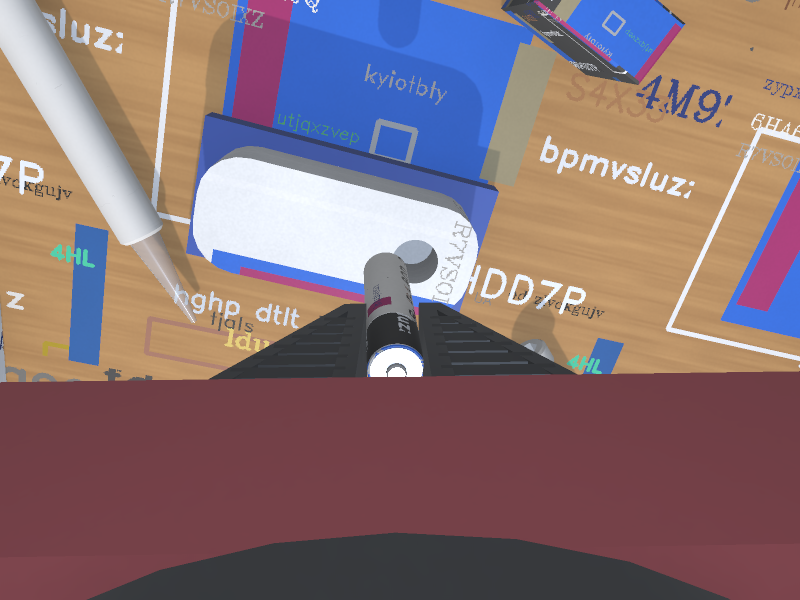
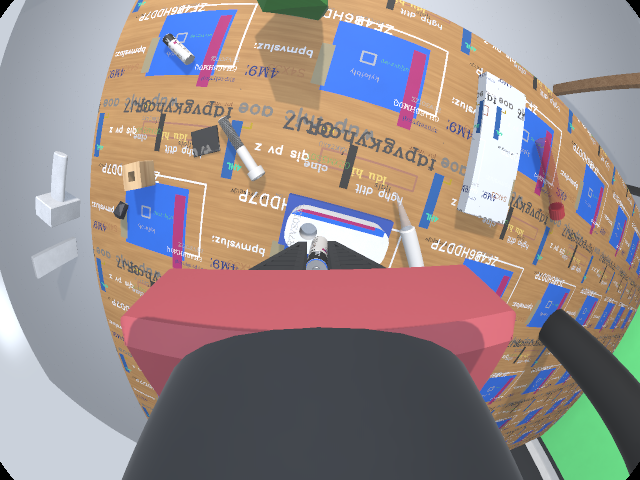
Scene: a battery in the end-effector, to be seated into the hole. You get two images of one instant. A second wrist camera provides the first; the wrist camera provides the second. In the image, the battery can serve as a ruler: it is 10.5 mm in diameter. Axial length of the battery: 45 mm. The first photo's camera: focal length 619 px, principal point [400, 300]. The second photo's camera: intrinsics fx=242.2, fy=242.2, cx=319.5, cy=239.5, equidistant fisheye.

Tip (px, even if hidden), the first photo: [385, 271]
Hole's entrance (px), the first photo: [414, 262]
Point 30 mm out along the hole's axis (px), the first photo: [423, 307]
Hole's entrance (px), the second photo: [308, 231]
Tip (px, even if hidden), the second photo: [319, 243]
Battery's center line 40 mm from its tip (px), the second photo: [316, 266]
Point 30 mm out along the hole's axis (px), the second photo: [305, 246]
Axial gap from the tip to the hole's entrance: 16 mm
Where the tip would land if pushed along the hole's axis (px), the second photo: [319, 236]
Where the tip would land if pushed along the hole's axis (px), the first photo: [384, 250]
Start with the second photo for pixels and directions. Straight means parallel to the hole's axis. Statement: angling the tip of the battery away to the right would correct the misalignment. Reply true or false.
false
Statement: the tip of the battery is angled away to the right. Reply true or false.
true
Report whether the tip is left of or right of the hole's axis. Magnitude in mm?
Right, 9 mm
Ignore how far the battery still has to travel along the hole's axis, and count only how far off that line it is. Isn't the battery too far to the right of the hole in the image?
Yes
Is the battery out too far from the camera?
Yes
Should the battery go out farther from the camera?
No
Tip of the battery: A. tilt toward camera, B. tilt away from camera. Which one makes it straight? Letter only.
A
